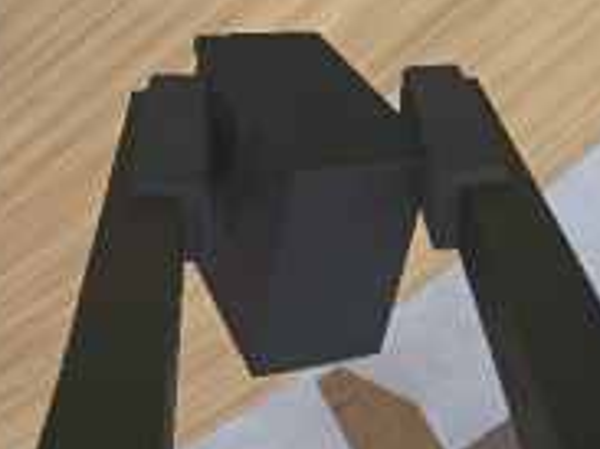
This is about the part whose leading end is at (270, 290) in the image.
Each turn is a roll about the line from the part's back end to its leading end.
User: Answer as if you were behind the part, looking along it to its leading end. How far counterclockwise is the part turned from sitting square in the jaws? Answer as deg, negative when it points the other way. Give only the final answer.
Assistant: 19
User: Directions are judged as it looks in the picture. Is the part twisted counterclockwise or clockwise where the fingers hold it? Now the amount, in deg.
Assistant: Counterclockwise, 19 deg
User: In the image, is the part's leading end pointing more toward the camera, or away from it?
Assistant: Away
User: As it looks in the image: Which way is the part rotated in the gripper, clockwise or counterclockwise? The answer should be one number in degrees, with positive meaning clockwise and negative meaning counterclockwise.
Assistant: -19
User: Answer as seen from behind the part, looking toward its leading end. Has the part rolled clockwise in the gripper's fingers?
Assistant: No
